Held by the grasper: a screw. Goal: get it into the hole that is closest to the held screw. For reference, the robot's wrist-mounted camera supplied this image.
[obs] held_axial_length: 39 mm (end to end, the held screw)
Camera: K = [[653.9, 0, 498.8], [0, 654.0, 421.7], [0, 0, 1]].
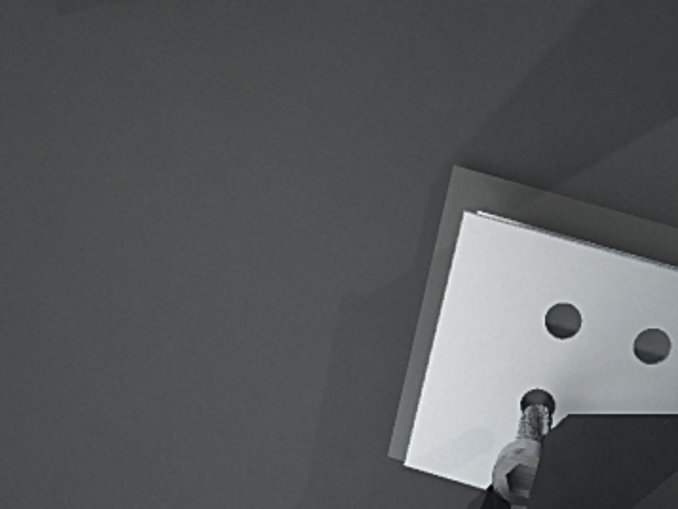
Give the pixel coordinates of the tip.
[536, 419]
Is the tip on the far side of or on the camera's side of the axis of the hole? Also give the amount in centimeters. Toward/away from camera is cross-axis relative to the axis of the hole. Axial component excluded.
Far side, 0.03 cm
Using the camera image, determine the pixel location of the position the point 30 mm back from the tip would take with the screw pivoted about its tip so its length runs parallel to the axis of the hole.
[527, 463]
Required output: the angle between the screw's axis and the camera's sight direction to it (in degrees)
18 degrees
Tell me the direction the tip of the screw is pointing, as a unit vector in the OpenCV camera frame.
[0.12, -0.30, 0.95]
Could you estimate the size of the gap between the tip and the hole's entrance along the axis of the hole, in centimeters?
1.08 cm
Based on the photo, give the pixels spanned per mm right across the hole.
3.8
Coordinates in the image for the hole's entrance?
[537, 406]
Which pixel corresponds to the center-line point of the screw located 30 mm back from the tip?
[527, 463]
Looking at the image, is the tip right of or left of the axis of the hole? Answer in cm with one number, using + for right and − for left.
0.05
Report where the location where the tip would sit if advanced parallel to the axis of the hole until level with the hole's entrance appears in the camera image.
[539, 407]
